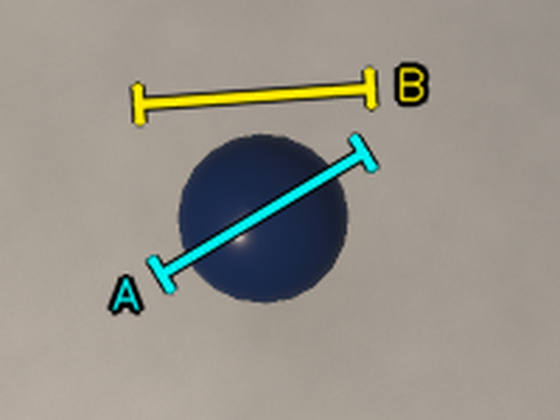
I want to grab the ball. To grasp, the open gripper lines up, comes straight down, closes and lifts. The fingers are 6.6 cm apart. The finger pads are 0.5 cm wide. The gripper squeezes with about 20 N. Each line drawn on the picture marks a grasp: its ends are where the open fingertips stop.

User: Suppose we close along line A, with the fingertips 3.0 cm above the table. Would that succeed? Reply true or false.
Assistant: true
